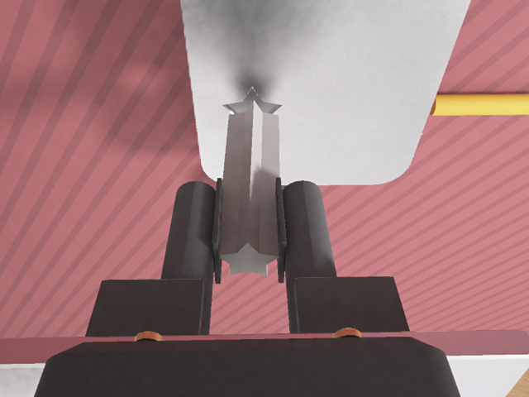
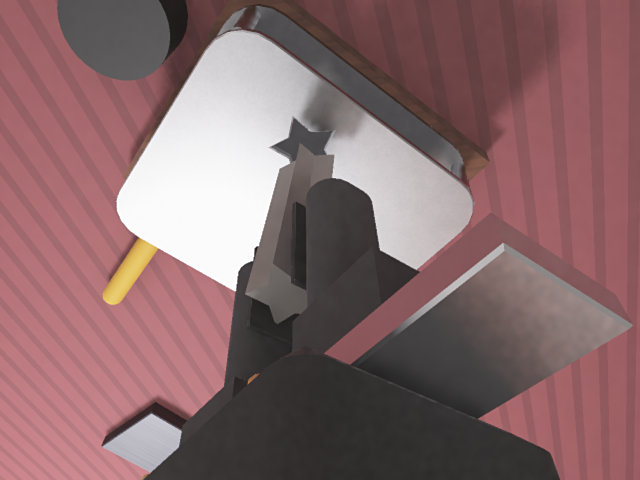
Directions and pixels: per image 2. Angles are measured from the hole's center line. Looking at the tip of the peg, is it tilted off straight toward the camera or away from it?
Away
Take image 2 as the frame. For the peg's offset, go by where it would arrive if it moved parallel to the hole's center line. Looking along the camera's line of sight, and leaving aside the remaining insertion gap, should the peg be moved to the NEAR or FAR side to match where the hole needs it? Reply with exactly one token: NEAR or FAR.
NEAR
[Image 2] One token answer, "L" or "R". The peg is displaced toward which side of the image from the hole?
R
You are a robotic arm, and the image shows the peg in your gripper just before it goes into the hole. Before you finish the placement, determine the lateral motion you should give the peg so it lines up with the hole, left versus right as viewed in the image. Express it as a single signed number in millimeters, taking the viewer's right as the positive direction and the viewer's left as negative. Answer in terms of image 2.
-2.6 mm
